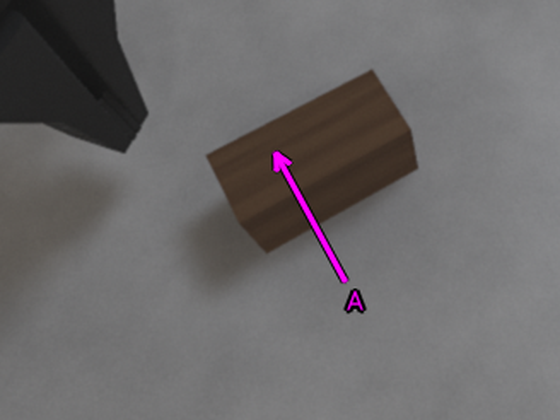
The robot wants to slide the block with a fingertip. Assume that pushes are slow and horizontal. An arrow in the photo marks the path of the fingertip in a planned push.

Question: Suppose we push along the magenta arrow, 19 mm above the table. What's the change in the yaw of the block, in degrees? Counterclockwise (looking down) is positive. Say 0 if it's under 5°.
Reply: -50

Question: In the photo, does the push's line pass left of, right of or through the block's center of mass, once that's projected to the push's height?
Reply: Left of it

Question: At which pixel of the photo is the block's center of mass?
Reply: (318, 162)

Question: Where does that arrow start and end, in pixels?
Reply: From (344, 280) to (276, 154)
